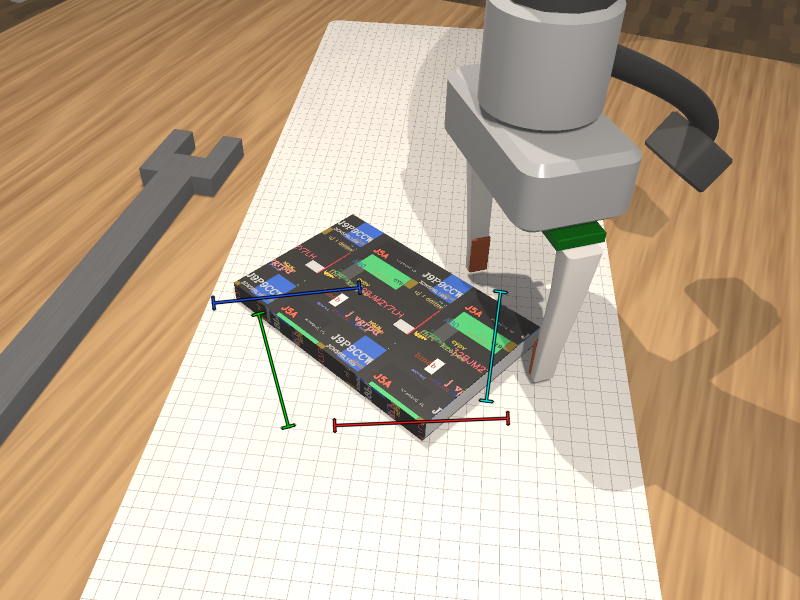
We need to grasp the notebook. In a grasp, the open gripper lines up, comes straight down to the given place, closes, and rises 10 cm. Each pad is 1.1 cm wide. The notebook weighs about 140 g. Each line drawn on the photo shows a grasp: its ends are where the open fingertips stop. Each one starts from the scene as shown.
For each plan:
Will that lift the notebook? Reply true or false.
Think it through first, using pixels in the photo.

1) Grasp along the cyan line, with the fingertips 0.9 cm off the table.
Open fingertips: (486, 400) and (500, 291)
Way in: clear.
The fingers overlap it by 0.4 cm from their tips.
They meet a corner or a slope.
That's too steep for friction to hold.
Answer: false

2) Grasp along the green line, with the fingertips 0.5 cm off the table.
Open fingertips: (258, 313) and (288, 426)
Way in: a finger hits the notebook at (258, 301).
Answer: false
